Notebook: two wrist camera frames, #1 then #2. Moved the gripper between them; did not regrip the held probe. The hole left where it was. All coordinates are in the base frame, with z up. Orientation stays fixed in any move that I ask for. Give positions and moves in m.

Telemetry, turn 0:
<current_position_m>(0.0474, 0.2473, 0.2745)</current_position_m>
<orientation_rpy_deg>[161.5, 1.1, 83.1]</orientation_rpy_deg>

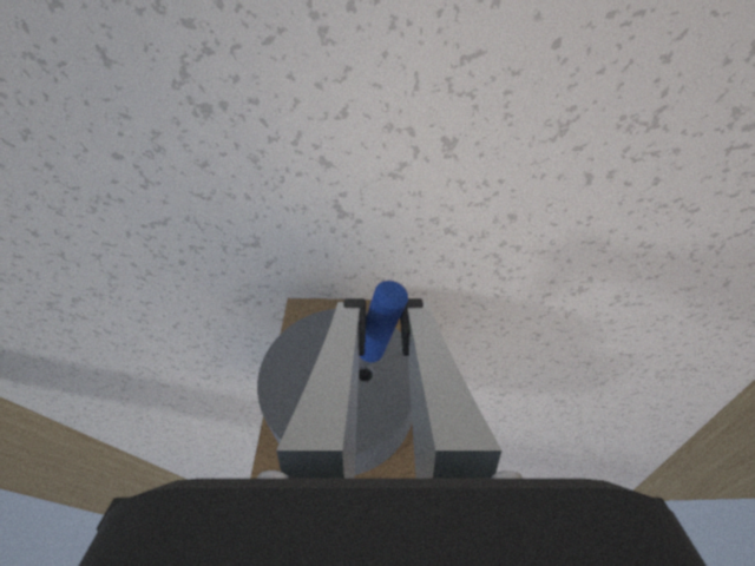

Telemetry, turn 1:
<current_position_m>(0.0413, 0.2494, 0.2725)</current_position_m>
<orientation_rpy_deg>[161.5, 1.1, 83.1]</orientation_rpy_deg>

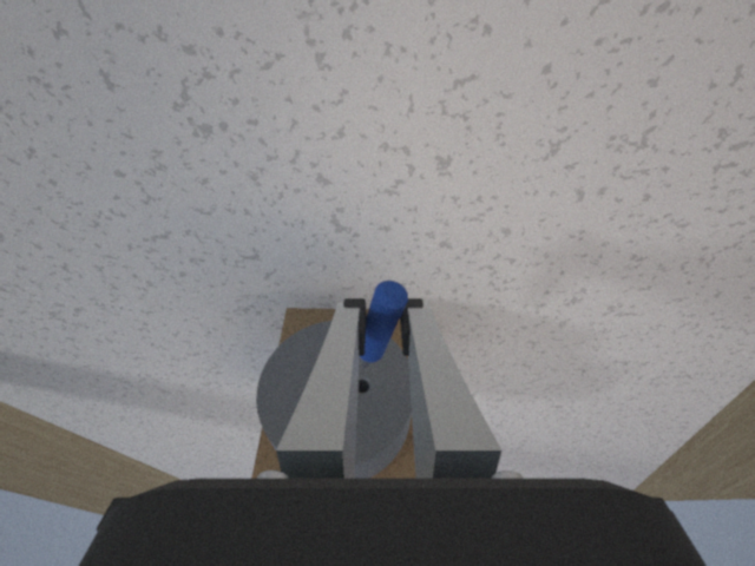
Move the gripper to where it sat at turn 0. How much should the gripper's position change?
(0.0061, -0.0021, 0.0020)

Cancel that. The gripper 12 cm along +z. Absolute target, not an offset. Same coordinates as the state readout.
(0.0413, 0.2494, 0.3925)
